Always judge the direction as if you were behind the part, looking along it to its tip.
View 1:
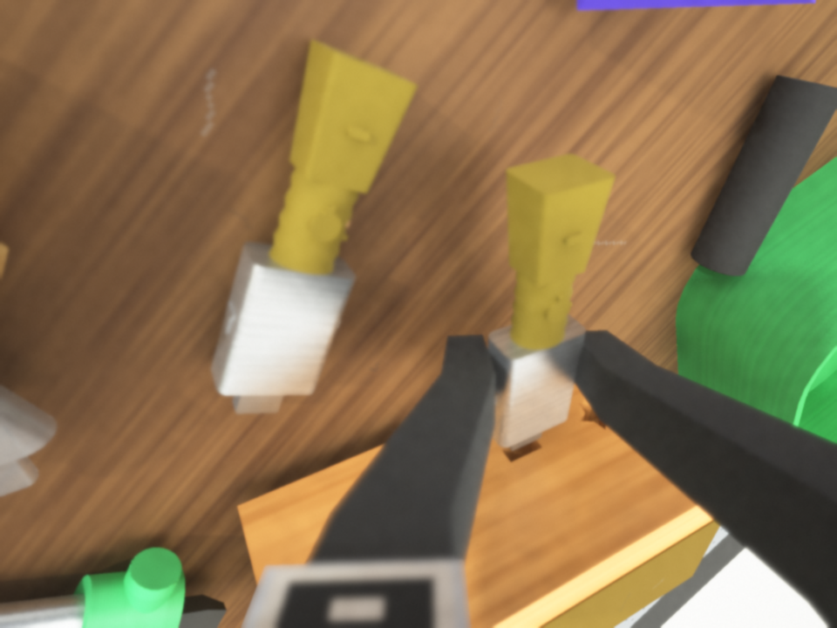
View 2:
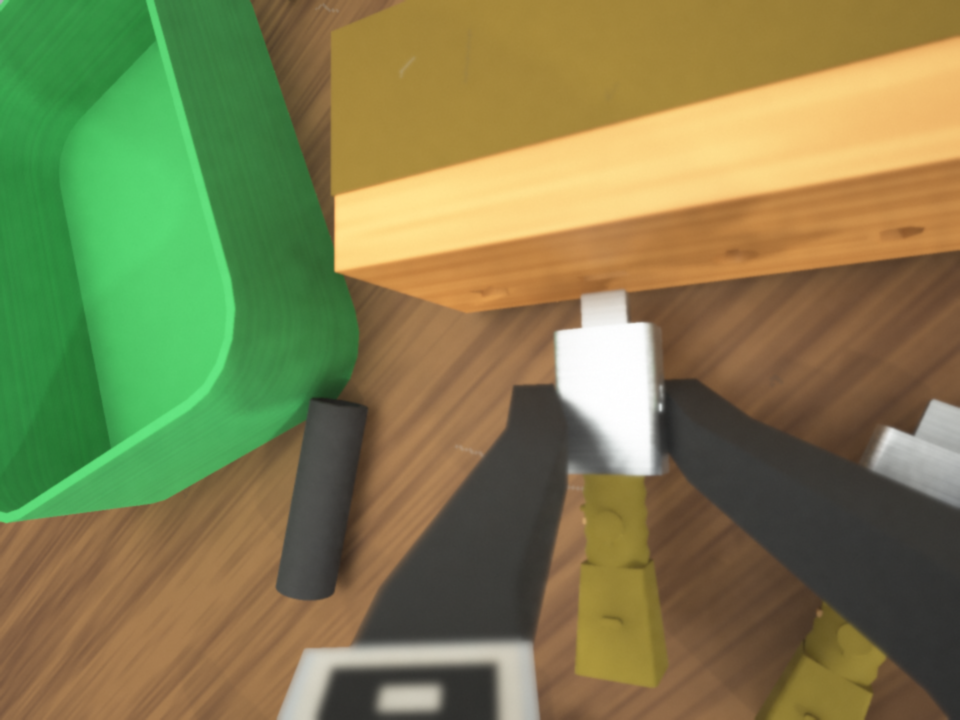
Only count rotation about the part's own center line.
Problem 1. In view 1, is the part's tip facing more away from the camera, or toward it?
Away

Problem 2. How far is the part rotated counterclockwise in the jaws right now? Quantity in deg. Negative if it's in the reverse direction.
26
